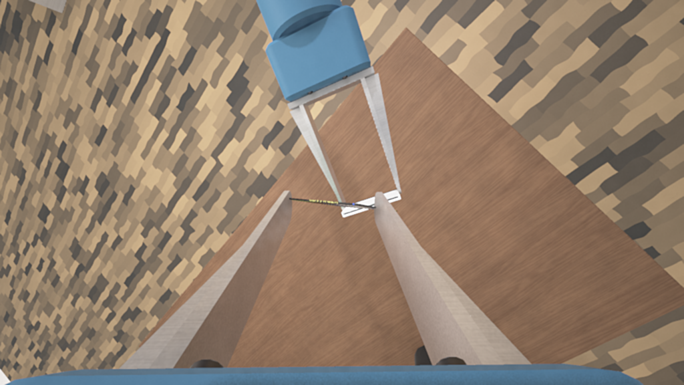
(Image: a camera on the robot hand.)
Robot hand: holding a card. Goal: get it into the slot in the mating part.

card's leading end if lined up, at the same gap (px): [369, 209]
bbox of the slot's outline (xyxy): [344, 196, 397, 214]
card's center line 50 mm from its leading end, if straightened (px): [362, 222]

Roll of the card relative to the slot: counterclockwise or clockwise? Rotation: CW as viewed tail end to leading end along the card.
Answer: clockwise

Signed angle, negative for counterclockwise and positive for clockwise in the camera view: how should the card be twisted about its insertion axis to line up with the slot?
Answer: -22°
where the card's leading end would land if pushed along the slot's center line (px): [368, 204]
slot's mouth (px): [370, 205]

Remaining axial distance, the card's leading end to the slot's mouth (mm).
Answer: Hard to tell when looking along the axis: about 6 to 30 mm. A look from the side would settle it.

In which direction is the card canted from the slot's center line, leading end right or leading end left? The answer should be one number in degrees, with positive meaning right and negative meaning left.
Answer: 16

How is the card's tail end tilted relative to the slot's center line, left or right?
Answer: left

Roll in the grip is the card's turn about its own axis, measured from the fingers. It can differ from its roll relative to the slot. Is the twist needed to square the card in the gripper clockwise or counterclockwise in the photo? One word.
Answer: counterclockwise

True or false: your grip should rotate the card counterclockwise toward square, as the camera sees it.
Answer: True
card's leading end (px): [366, 208]

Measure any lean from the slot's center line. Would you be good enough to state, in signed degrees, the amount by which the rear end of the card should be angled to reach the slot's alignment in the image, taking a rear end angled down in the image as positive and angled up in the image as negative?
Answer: +13°

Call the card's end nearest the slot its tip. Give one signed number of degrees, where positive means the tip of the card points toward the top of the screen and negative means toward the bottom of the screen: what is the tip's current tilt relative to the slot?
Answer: -13
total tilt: 21 degrees
